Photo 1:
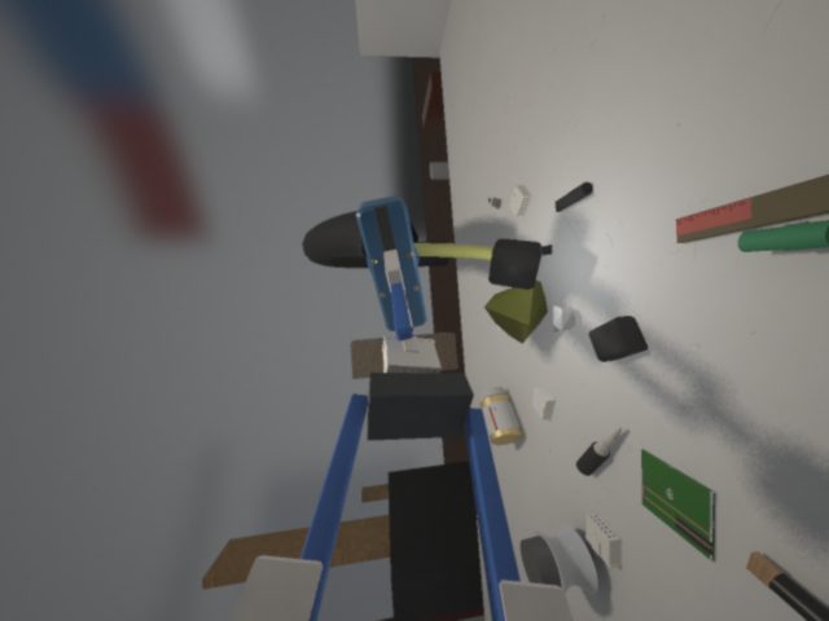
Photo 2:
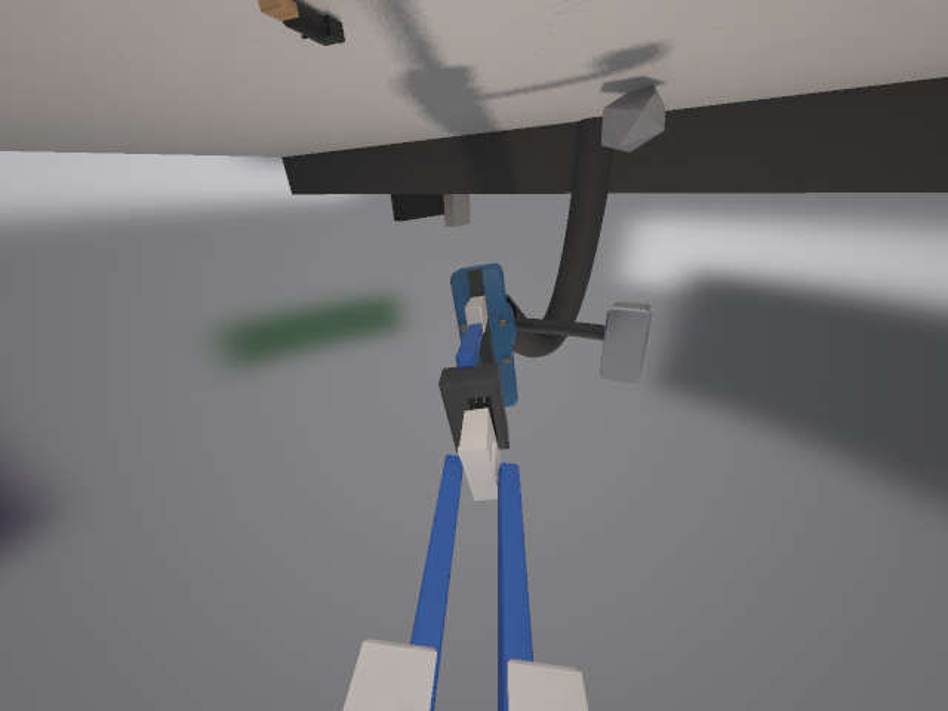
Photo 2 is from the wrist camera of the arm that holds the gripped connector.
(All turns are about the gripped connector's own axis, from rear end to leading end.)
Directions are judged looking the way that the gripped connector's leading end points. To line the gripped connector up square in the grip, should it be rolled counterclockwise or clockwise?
Clockwise
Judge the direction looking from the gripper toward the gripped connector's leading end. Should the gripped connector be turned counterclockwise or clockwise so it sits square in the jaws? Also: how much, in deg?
Clockwise, 20°
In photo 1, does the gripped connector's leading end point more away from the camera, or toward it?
Toward
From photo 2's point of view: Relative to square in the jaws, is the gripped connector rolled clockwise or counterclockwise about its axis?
Counterclockwise
